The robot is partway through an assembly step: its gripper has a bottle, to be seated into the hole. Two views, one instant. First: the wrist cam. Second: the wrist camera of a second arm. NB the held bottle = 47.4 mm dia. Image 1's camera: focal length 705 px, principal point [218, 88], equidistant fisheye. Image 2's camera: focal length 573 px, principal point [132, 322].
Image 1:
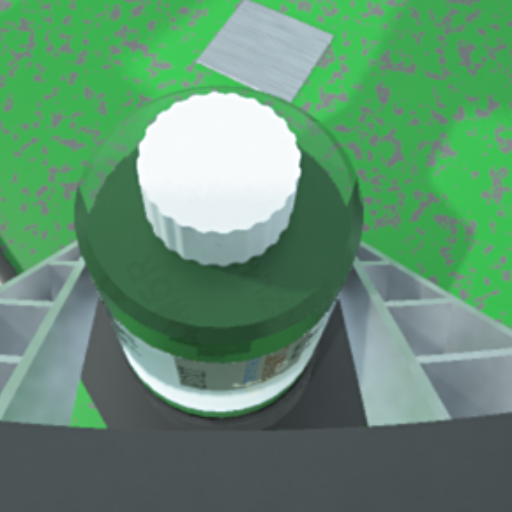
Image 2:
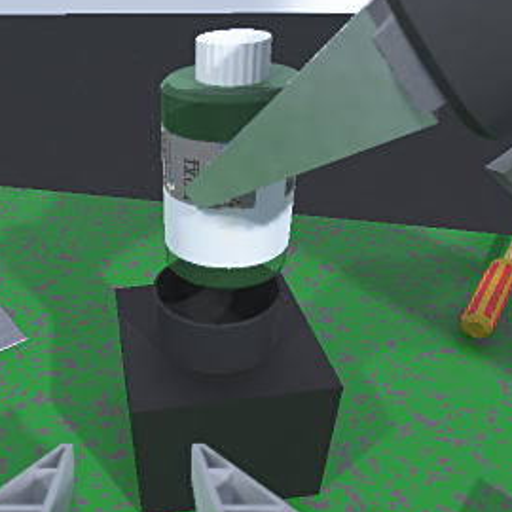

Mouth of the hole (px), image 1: [220, 328]
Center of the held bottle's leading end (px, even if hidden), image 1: [218, 325]
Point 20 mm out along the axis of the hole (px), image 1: [217, 305]
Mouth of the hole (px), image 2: [216, 285]
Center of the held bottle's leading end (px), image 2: [224, 259]
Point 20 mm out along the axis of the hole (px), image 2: [217, 244]
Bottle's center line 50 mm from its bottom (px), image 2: [229, 135]
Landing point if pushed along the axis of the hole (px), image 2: [223, 287]
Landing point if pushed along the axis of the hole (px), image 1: [221, 339]

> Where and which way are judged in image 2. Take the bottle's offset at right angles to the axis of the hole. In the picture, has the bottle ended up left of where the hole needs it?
No

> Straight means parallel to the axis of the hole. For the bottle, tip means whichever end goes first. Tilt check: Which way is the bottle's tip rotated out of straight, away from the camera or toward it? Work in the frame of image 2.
The tip is rotated 2.6° toward the camera.

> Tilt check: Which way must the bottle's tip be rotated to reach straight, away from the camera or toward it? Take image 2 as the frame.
The tip must be rotated 2.6° away from the camera.

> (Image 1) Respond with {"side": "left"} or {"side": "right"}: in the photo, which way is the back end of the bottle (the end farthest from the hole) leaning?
{"side": "right"}

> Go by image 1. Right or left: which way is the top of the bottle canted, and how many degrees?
Right, 2.6 degrees

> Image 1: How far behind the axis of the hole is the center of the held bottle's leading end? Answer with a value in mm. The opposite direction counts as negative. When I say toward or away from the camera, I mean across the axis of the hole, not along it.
-3

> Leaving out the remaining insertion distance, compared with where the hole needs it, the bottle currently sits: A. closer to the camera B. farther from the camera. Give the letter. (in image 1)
A
